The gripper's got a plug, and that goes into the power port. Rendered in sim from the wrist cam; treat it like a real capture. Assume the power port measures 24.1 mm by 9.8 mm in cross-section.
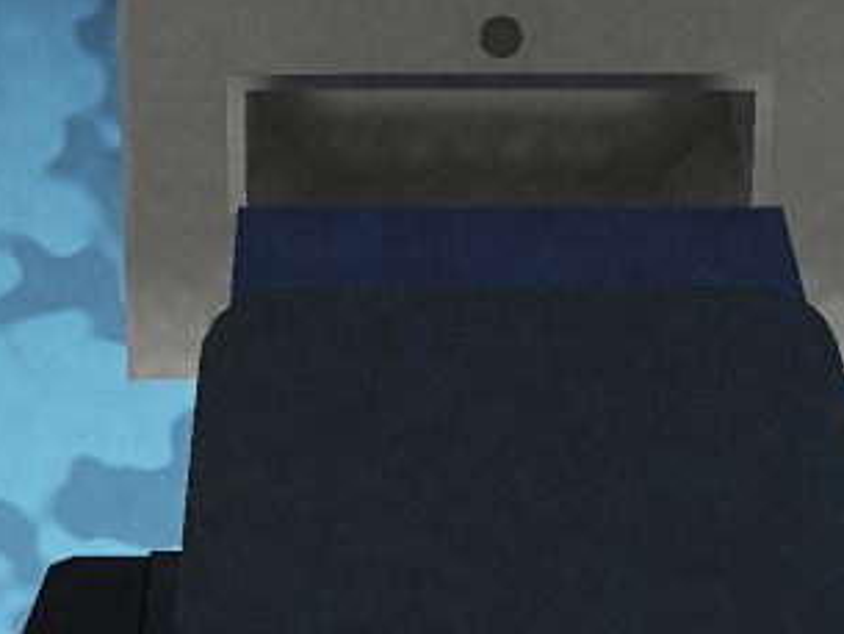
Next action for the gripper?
It's lined up and straight, so guide it straight in.
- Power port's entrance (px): x=499, y=183
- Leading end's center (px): x=508, y=300
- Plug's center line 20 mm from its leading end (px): x=530, y=565
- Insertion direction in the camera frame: [0.00, -0.29, 0.96]
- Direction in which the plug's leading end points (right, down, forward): [0.00, -0.28, 0.96]
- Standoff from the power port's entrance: 1.1 cm
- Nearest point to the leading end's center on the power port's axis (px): x=508, y=301
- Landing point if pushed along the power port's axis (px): x=499, y=183
